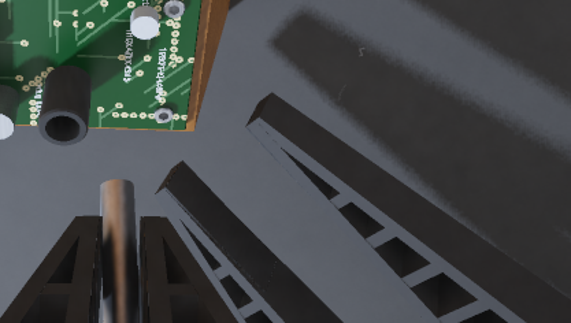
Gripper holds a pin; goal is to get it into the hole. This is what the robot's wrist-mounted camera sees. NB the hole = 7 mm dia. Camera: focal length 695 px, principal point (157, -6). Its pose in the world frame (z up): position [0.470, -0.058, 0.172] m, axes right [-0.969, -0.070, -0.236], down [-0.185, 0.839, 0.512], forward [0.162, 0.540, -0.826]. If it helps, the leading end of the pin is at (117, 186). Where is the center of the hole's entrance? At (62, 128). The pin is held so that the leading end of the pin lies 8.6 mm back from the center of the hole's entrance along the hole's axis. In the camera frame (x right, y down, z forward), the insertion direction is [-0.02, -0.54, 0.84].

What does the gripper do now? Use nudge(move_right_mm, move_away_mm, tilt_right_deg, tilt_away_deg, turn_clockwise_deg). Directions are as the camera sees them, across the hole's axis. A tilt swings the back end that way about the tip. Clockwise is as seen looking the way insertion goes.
nudge(-11.6, -6.0, -5, -19, 0)
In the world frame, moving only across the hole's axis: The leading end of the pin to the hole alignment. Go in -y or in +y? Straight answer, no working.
-y
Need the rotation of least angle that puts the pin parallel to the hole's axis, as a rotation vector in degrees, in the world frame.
[18, 4, 5]
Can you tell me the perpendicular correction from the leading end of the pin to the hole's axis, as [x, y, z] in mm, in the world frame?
[10.9, -6.5, 2.9]
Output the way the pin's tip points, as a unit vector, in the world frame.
[0.31, -0.32, -0.89]
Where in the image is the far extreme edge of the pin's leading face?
(115, 192)
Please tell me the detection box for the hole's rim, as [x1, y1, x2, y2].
[45, 115, 80, 141]
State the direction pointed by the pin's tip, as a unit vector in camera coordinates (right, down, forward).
[-0.07, -0.78, 0.62]
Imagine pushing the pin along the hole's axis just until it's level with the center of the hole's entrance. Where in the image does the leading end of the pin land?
(118, 153)
